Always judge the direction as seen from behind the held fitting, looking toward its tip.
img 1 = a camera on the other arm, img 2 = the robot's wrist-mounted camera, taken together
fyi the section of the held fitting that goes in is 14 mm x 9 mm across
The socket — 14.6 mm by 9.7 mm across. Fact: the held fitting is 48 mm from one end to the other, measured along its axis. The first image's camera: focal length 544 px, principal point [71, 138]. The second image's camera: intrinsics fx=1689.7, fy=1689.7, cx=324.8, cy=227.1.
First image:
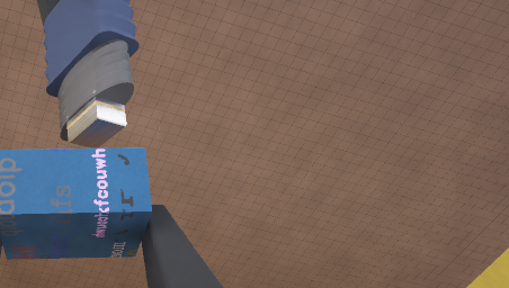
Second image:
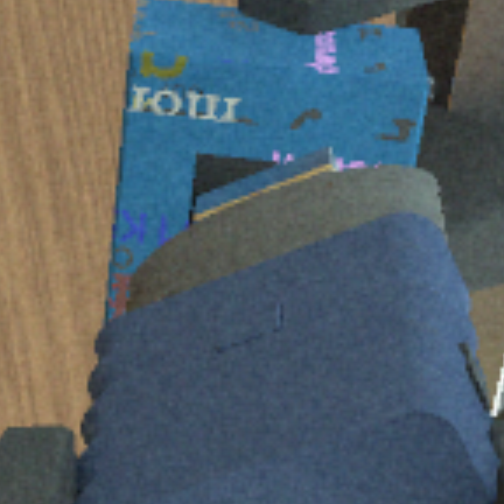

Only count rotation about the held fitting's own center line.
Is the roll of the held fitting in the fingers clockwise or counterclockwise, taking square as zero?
Counterclockwise

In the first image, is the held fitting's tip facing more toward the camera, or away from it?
Toward
